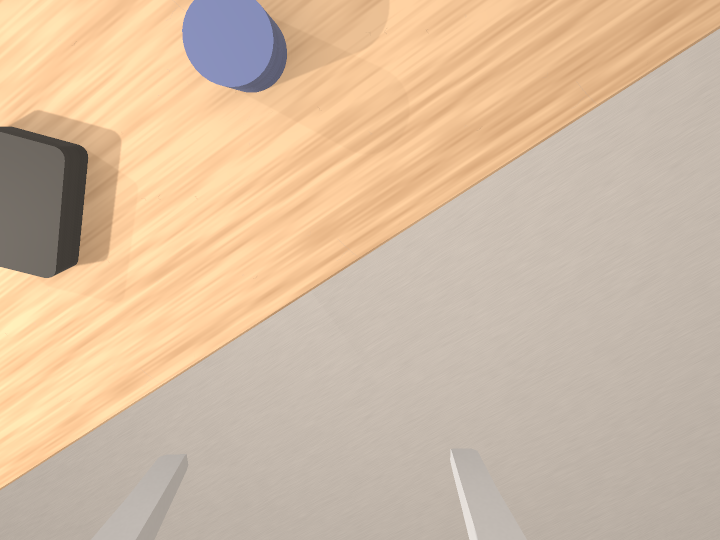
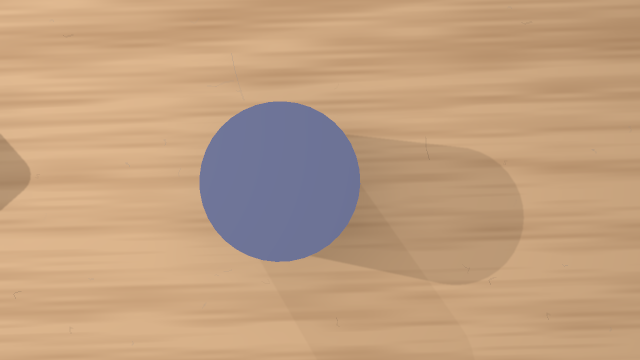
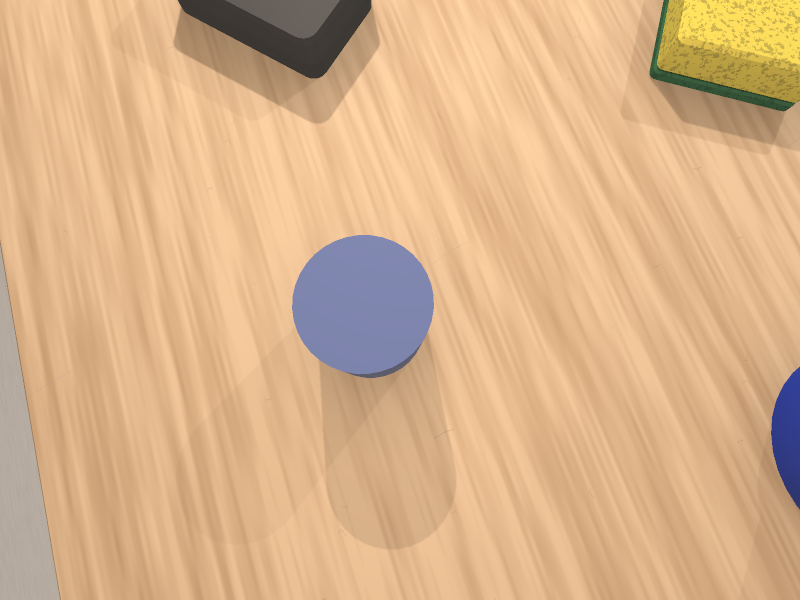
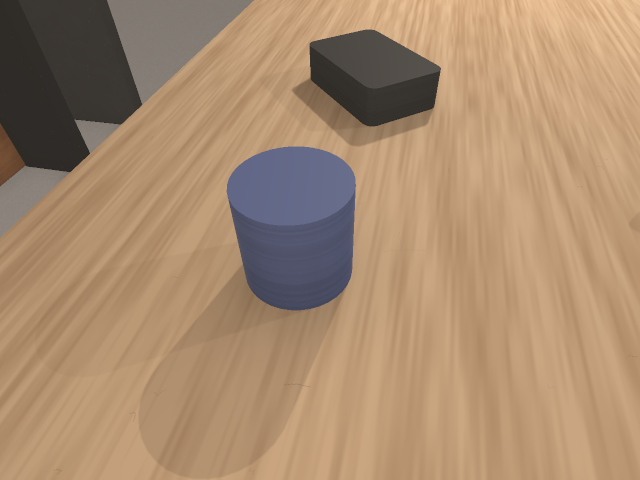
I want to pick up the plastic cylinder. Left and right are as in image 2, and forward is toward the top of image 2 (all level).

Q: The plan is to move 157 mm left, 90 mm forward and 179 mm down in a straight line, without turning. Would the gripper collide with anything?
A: No.
